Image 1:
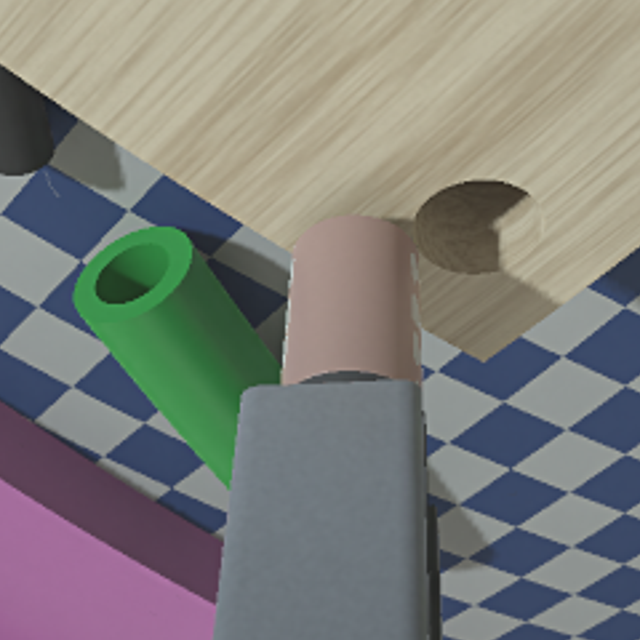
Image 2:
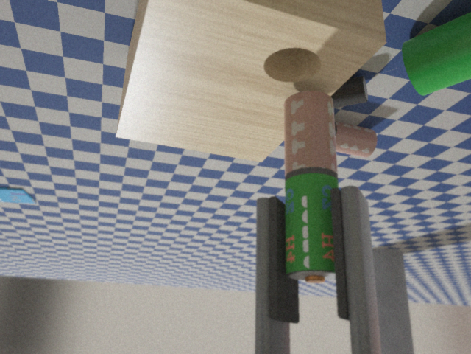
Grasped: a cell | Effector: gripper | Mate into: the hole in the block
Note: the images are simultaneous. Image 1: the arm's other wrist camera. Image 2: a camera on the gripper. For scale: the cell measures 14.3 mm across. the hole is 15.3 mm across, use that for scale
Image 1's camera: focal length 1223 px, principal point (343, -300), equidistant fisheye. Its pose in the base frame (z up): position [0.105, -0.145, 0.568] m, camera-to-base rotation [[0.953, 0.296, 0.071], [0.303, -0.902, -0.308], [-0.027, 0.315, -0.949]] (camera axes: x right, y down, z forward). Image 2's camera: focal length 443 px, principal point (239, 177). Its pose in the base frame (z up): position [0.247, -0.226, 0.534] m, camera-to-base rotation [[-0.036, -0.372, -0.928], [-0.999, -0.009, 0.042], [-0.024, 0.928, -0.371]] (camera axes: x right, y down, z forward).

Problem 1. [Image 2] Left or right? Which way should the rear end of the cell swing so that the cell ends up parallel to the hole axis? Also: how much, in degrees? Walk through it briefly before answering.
Tip at (308, 103)
50 mm back along its center line: (314, 276)
If it were straight, that would be at (314, 276)
The difference has a component of 0.0 px right
At about 4.05 px/mm, that's 0.0 / 4.05 = 0.0 mm
Its rear end leans asin(0.0 / 50) = 0° that way
Final answer: 0 deg

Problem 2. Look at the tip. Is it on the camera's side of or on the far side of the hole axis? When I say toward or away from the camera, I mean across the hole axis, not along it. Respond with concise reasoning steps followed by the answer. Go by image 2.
Image 2: tip at (308, 103), hole at (292, 66)
Image 1: tip at (355, 257), hole at (478, 228)
Let g be the gap along the axis, d the offset away from image 2's camera, and s the offset to the right in image 2
s ≈ 4.1 mm
In image 2 it looks 10.7 mm out along the axis: 0.81 g + 0.58 d - 0.01 s = 10.7
In image 1 it looks -14.2 mm across the axis (right is positive): -0.95 d - 0.32 s = -14.2
Solving: g = 3.5 mm, d = 13.6 mm
Final answer: far side

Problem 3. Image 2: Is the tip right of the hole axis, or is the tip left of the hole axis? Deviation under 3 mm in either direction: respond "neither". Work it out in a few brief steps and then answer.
Tip at (308, 103), hole at (292, 66)
Gap along the axis ≈ 3.5 mm
Pushed straight in, it lands at (307, 92)
Its miss has a component of 14.8 px right
Scale that way ≈ 3.59 px/mm
Offset = 14.8 / 3.59 = 4.1 mm
Final answer: right
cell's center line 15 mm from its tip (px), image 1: (352, 354)
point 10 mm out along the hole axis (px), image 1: (484, 289)
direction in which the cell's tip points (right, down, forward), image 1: [0.03, -0.32, 0.95]
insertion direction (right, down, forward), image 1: [0.03, -0.32, 0.95]
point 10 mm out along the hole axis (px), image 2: (292, 98)
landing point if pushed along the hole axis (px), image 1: (355, 236)

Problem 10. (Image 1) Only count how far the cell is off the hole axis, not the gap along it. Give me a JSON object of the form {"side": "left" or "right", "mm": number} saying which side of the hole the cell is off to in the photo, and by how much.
{"side": "left", "mm": 14.2}

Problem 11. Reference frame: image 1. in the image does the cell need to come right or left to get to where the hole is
right

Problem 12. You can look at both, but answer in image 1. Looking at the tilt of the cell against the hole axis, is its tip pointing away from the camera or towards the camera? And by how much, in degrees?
0 deg
